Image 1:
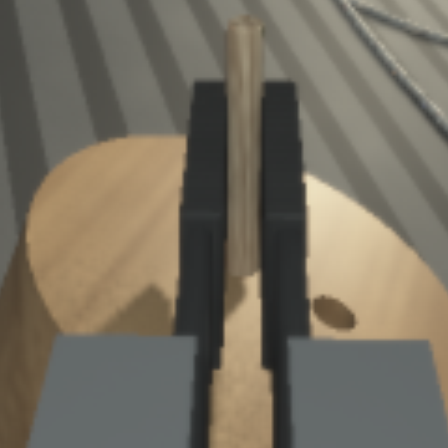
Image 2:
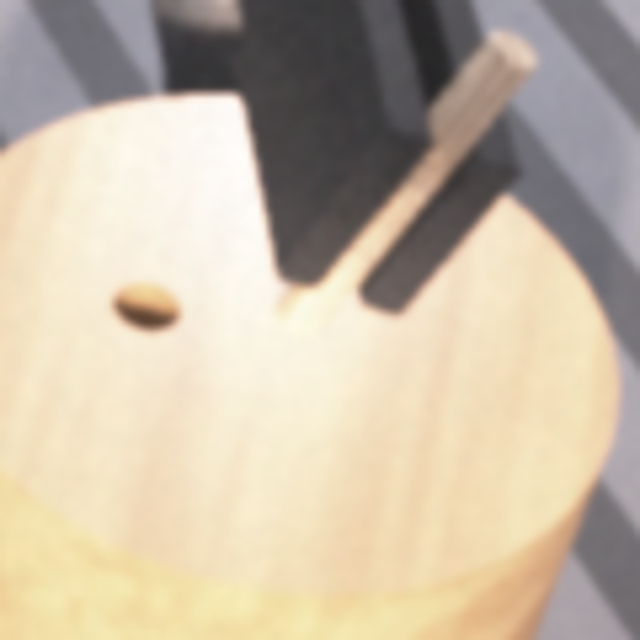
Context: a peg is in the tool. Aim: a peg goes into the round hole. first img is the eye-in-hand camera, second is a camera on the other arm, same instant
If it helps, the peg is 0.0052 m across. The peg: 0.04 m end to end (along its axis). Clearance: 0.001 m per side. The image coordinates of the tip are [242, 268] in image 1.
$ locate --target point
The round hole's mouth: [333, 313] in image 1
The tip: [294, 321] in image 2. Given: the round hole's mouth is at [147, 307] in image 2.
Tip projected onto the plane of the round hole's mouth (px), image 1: [240, 273]
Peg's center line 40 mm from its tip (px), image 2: [513, 51]
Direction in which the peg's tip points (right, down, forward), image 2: [-0.37, 0.65, 0.66]
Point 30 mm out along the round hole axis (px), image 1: [414, 148]
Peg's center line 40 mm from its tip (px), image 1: [245, 23]
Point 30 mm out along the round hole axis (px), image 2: [194, 91]
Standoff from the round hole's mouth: 1 mm
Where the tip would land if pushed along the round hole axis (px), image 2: [292, 327]

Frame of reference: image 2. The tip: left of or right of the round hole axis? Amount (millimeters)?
Right, 15 mm
